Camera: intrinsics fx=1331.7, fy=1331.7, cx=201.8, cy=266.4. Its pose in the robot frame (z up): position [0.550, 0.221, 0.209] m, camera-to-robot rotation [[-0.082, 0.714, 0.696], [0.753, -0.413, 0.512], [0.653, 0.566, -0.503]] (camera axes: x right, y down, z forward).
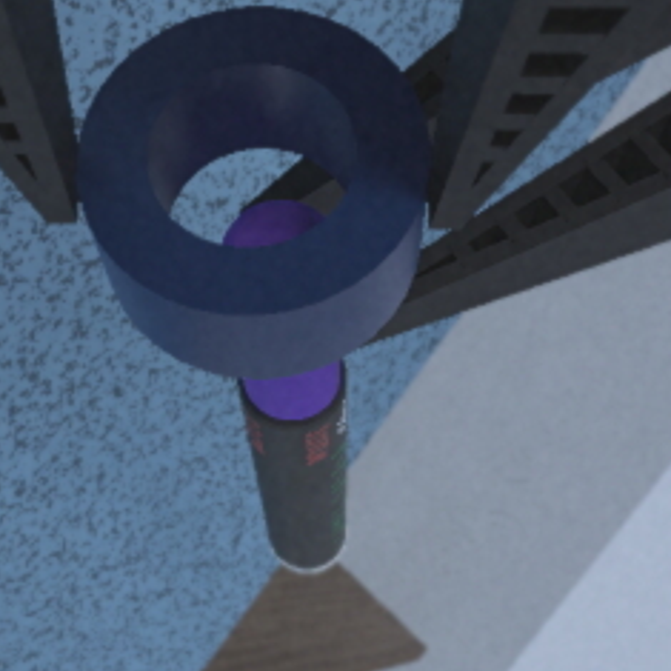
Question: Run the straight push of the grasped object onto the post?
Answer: Yes. It's lined up and straight, so guide it straight on.
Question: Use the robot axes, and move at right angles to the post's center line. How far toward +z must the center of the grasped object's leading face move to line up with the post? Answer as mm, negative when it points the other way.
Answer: 0.9
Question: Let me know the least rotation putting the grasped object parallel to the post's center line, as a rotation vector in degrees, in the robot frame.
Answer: [0, 0, 0]
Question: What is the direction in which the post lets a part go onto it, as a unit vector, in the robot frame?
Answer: [0.92, 0.36, -0.15]
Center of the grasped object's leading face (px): x=260, y=230
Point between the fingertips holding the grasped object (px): x=252, y=197
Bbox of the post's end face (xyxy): [234, 205, 324, 287]
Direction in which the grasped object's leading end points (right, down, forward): [0.09, 0.42, 0.90]
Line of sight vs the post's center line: 26.2°
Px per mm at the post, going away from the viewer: 6.6
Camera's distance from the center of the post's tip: 18.1 cm
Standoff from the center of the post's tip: 6.4 mm
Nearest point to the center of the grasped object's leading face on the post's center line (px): x=277, y=224
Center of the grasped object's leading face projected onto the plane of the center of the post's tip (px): x=263, y=251
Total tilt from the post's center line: 0.0°
